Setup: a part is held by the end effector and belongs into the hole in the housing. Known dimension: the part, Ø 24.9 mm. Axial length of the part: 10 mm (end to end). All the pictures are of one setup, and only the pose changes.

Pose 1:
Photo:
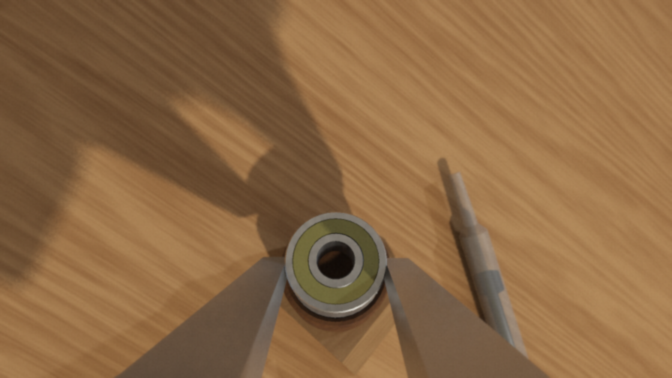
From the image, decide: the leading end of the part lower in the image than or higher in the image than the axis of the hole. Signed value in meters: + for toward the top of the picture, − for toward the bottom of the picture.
0.0000
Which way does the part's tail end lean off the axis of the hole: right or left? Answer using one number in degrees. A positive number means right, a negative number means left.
0

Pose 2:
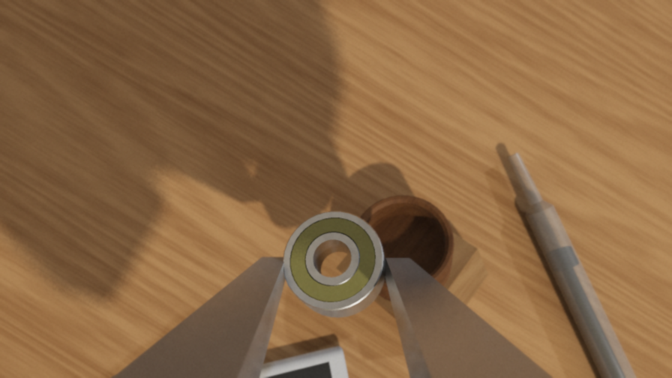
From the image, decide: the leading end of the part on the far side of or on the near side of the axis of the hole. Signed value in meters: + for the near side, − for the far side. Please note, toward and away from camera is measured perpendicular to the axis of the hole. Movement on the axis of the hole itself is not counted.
0.0052
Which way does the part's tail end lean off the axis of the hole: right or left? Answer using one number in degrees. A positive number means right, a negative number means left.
2

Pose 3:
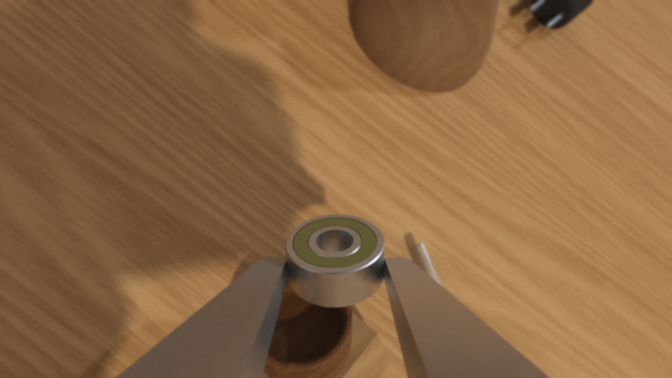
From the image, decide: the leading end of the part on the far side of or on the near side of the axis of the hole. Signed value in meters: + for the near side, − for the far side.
-0.0040

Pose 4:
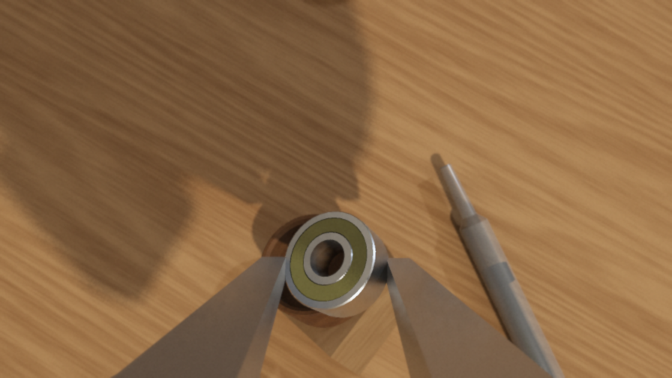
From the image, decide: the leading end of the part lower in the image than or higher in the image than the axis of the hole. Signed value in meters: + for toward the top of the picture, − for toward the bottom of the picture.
-0.0038
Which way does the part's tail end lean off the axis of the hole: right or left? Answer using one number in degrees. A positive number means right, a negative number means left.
-10
